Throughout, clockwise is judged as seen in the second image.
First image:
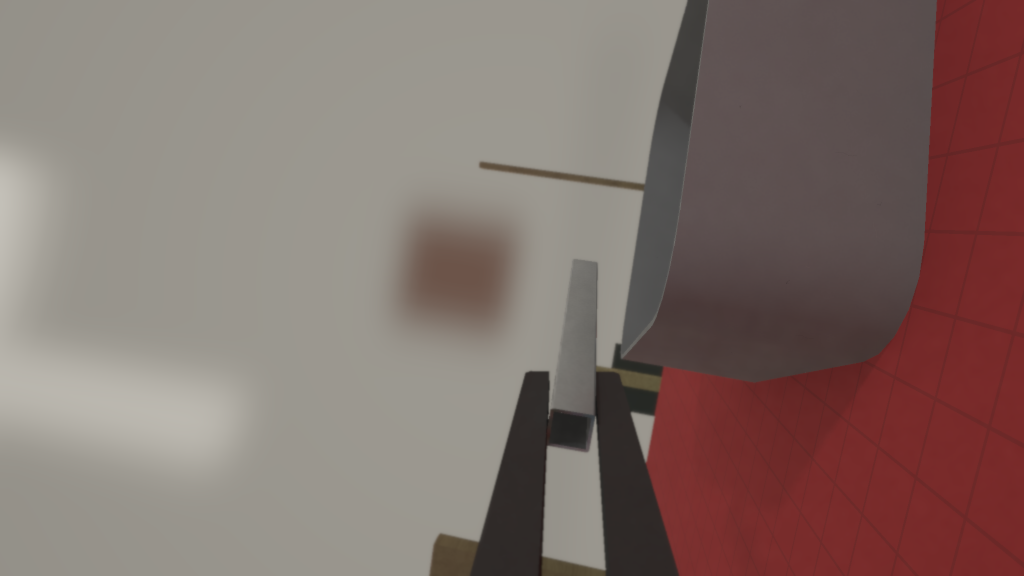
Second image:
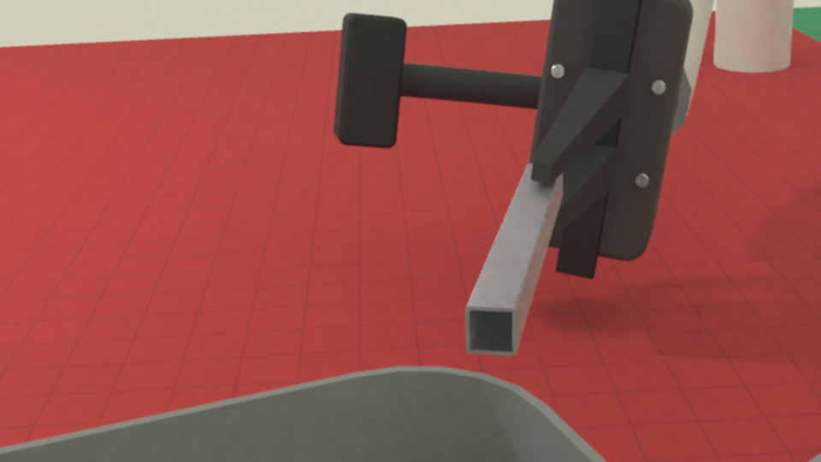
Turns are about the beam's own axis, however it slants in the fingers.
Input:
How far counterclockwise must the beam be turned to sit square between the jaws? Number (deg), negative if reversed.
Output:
-8.2

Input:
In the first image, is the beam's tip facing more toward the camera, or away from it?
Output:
away
